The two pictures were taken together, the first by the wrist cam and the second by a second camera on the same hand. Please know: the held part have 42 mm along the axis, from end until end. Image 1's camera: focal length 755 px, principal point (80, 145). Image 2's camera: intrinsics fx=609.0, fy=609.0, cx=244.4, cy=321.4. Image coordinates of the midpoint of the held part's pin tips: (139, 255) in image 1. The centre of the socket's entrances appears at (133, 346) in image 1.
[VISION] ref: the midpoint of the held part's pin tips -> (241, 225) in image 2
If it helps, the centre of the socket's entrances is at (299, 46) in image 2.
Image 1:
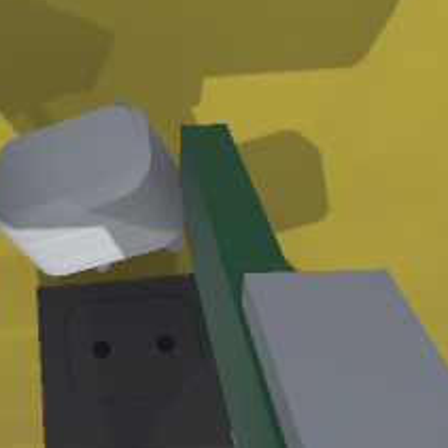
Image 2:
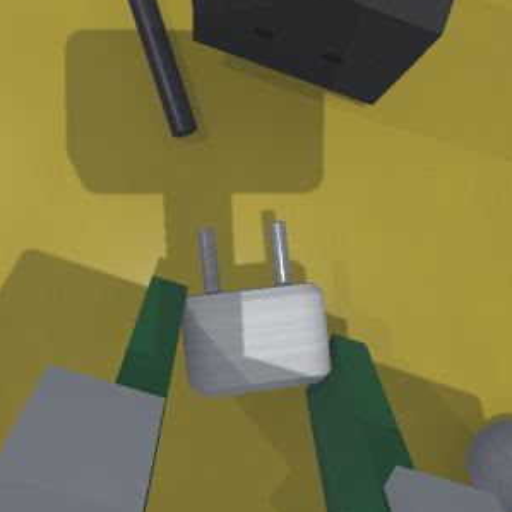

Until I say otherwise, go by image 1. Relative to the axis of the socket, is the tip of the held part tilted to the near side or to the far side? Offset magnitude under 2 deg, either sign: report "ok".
Far side

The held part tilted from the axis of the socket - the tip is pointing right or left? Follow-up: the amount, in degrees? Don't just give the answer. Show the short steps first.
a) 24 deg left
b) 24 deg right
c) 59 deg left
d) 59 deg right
Tip at (139, 255)
30 mm back along its center line: (86, 190)
If it were straight, that would be at (143, 178)
The difference has a component of 56.4 px left
At about 4.61 px/mm, that's 56.4 / 4.61 = 12.2 mm
Its rear end leans asin(12.2 / 30) = 24° that way, so its tip points right
Answer: b

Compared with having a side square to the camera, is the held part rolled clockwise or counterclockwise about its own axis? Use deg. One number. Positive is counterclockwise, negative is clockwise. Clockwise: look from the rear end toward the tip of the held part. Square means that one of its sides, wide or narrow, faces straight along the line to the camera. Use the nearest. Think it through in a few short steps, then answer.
Across its tip, its midline runs from (96, 266) to (183, 243)
Square to the camera, that would run from (102, 285) to (175, 225)
So it's rolled about 29° clockwise
Answer: -29

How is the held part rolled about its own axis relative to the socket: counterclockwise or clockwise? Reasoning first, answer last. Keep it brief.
Across its tip, its midline runs from (96, 266) to (183, 243)
Matched to the socket, that would run from (96, 269) to (183, 240)
So it's rolled about 4° clockwise
Answer: Clockwise

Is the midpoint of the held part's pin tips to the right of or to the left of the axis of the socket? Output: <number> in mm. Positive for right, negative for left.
0.0

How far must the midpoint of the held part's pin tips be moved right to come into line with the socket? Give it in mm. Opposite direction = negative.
0.0
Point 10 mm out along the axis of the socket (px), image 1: (134, 329)
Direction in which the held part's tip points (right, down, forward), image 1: [0.44, 0.57, 0.70]
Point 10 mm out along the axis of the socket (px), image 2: (287, 83)
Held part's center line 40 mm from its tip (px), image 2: (258, 375)
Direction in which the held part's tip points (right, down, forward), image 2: [-0.11, -0.99, -0.08]
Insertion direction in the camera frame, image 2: [0.31, -0.95, -0.04]
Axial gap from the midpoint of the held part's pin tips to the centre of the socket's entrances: 48.4 mm
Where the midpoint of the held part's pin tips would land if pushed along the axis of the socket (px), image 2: (299, 46)
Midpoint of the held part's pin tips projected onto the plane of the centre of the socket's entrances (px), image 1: (133, 346)
